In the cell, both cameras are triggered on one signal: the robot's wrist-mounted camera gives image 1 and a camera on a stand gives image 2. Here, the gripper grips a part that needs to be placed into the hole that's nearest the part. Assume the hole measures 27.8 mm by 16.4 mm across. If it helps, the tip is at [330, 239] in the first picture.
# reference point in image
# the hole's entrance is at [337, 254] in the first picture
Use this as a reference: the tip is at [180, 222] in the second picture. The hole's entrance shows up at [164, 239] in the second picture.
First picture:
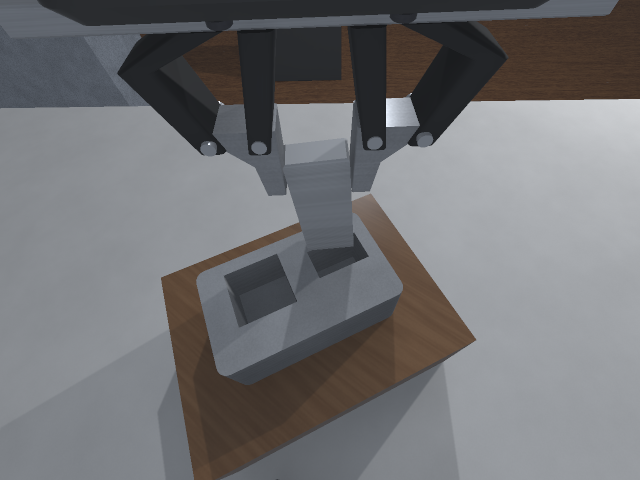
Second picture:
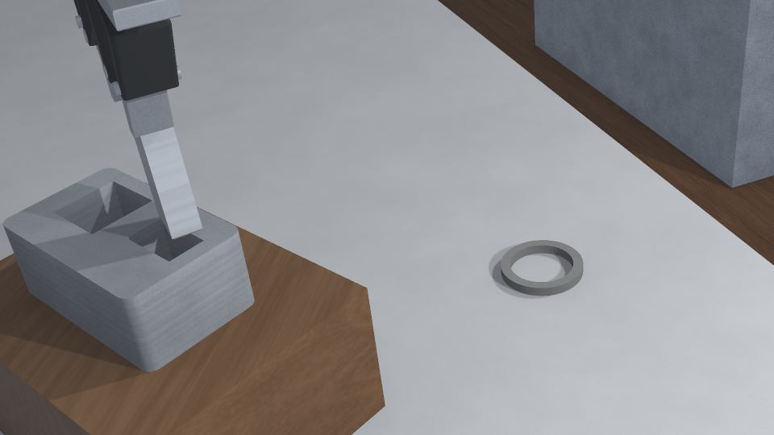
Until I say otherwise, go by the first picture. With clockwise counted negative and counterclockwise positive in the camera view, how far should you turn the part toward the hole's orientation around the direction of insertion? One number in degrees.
+22°
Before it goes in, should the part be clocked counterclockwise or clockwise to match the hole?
counterclockwise
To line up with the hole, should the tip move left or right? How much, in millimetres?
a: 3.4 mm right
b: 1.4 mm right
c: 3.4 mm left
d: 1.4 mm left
a
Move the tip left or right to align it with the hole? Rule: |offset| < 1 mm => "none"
Right
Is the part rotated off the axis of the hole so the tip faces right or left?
Right
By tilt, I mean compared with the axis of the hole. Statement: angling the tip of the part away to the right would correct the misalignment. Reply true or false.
false
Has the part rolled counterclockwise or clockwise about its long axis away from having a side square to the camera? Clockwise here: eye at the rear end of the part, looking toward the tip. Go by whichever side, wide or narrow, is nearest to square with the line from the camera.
Clockwise
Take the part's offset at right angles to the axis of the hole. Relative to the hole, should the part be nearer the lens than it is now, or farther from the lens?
Nearer
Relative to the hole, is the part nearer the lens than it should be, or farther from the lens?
Farther
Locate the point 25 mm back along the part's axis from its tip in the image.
[325, 211]
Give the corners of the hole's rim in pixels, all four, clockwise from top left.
[307, 252], [354, 232], [369, 256], [319, 278]
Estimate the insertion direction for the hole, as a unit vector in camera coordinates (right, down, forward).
[0.06, 0.53, 0.84]
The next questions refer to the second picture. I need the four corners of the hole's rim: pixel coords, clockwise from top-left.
[126, 238], [160, 218], [204, 240], [169, 261]
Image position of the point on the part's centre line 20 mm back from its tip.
[166, 177]
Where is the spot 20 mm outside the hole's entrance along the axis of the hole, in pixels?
[152, 194]
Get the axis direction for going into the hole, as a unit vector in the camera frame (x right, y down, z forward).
[0.11, 0.84, 0.54]
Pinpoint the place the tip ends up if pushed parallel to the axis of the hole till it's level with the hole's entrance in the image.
[182, 228]
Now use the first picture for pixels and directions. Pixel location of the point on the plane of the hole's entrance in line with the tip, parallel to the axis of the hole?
[330, 242]
